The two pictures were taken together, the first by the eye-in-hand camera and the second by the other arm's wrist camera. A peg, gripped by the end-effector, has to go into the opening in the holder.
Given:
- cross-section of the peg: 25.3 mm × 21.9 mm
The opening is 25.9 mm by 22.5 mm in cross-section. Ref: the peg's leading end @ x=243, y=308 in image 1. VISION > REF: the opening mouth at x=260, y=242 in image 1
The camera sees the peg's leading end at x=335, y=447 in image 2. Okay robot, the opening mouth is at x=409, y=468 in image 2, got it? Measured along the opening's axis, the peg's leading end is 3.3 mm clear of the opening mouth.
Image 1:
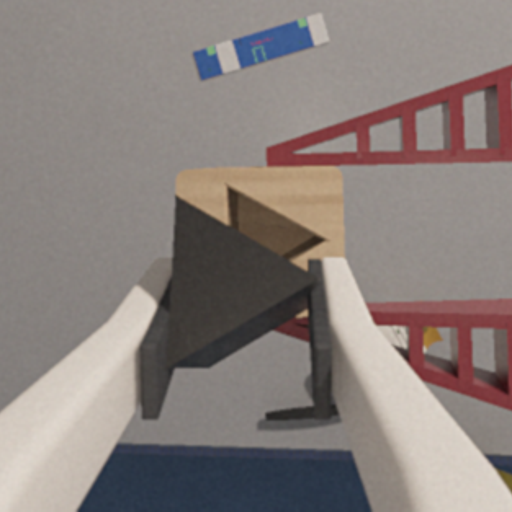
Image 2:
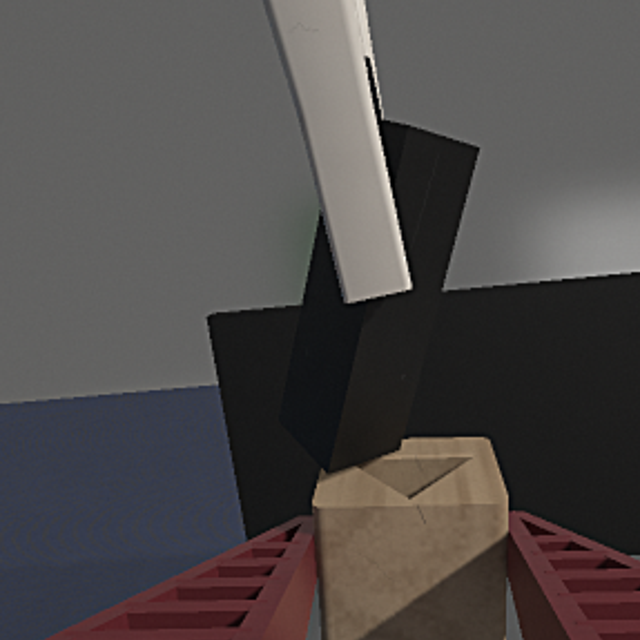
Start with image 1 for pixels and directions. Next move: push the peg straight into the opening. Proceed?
Not yet. Tilt the peg's tail end 16° down in the image, pivoting on its tip. Move the peg 3.4 mm right and 14.3 mm up in the image. Then push it straight in.
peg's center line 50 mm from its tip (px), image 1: x=225, y=284
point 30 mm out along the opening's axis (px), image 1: x=249, y=260
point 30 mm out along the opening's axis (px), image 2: x=405, y=309
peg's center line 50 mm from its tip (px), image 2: x=397, y=181
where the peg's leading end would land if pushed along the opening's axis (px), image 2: x=336, y=463
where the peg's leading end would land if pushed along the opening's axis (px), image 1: x=245, y=305

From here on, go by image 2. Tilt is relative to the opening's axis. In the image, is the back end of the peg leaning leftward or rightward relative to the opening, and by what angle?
Rightward, 15°
